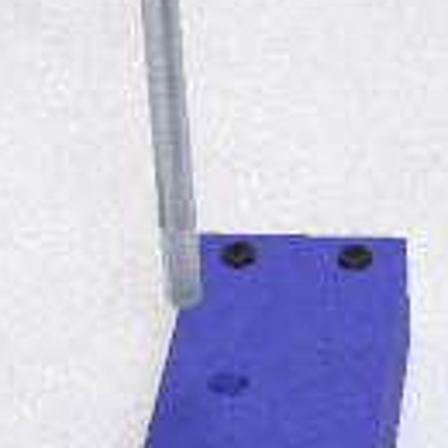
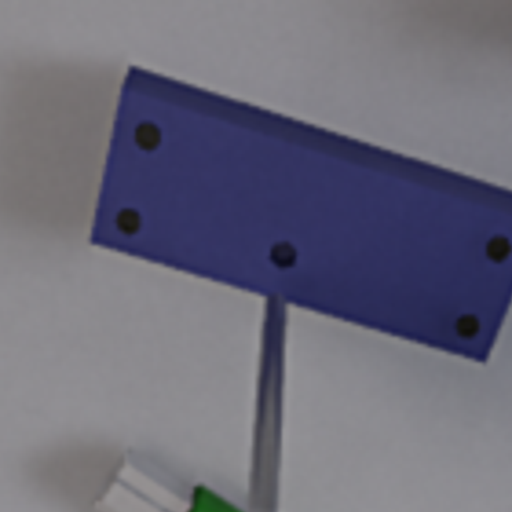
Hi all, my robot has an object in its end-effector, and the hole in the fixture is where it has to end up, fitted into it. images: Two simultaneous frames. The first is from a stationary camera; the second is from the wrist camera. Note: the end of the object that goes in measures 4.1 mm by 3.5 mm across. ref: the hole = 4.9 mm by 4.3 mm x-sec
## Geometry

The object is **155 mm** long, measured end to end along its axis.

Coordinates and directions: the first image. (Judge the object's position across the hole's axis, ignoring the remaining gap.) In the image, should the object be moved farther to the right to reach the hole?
Yes
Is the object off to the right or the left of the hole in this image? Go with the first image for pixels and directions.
The left
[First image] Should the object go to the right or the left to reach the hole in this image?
The right
